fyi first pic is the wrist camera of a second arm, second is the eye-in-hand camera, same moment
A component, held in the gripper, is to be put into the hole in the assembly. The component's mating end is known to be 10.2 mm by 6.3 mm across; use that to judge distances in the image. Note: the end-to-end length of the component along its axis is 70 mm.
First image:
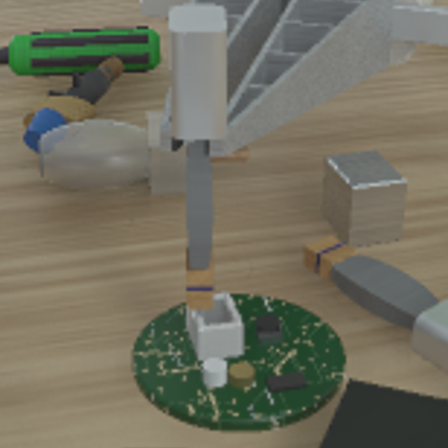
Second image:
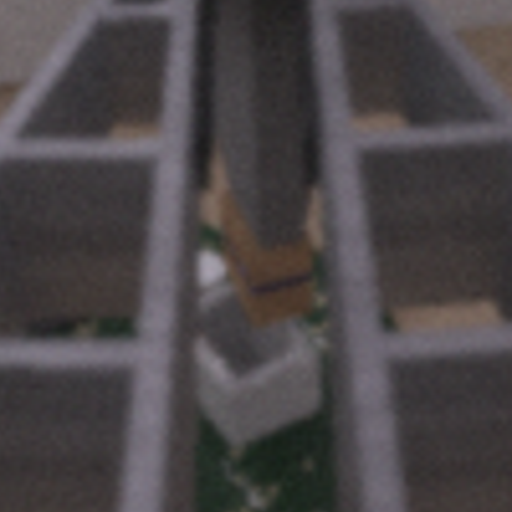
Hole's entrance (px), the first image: [214, 310]
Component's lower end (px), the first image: [200, 298]
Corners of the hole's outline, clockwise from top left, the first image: [195, 299], [223, 296], [233, 320], [204, 324]
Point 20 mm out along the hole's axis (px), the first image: [214, 239]
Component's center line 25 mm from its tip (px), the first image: [199, 207]
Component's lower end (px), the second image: [266, 291]
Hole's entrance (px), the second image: [240, 331]
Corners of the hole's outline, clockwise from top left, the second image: [187, 313], [243, 289], [295, 349], [237, 376]
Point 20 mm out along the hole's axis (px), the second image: [233, 196]
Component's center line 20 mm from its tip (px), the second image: [262, 150]
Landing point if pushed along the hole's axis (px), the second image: [267, 317]
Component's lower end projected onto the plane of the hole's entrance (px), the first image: [200, 312]
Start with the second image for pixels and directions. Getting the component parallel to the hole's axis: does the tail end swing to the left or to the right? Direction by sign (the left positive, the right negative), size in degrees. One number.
0
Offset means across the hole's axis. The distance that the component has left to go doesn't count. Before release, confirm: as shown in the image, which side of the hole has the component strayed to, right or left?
Right
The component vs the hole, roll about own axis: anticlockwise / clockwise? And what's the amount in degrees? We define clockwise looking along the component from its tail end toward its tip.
12° clockwise
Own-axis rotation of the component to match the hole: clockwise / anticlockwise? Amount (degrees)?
12° anticlockwise
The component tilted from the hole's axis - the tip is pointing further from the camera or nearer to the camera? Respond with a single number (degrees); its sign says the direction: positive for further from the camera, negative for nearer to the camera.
0
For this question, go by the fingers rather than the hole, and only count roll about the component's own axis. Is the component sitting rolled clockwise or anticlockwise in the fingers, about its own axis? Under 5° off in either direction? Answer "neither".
Anticlockwise
